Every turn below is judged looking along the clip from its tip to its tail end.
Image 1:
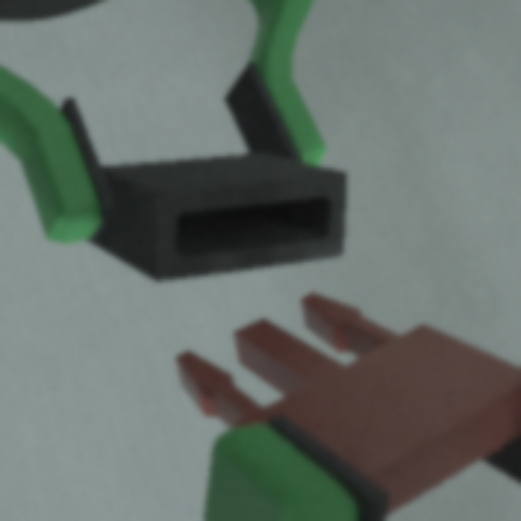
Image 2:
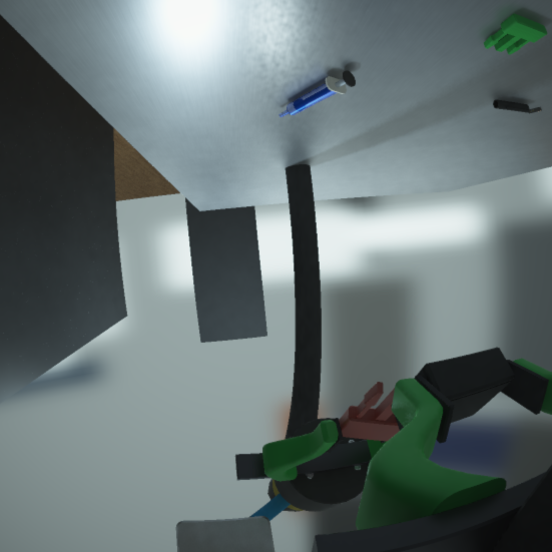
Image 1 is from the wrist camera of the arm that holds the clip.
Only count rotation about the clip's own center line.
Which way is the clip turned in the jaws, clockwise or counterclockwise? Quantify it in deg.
Clockwise, 17°

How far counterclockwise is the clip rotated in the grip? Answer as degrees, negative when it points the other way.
-17
